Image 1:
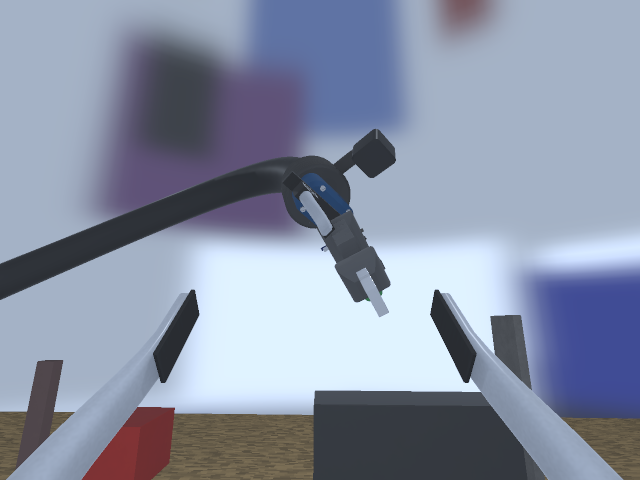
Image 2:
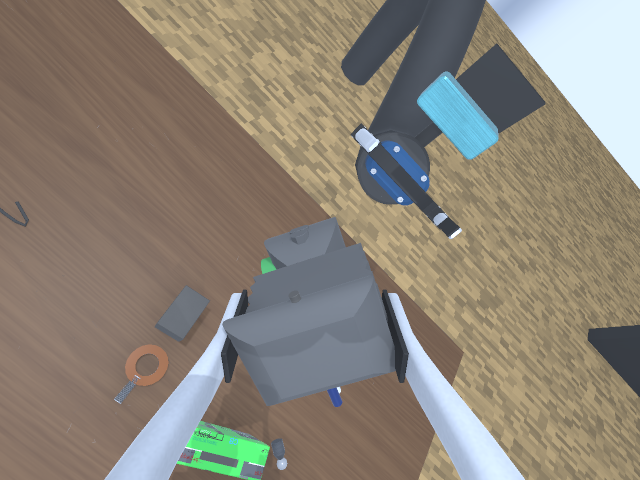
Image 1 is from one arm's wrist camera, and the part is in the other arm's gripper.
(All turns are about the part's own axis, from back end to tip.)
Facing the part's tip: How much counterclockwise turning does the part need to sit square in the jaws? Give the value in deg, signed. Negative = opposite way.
+19
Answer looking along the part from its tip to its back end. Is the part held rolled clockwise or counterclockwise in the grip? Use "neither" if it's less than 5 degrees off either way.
clockwise
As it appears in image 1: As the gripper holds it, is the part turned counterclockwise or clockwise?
clockwise
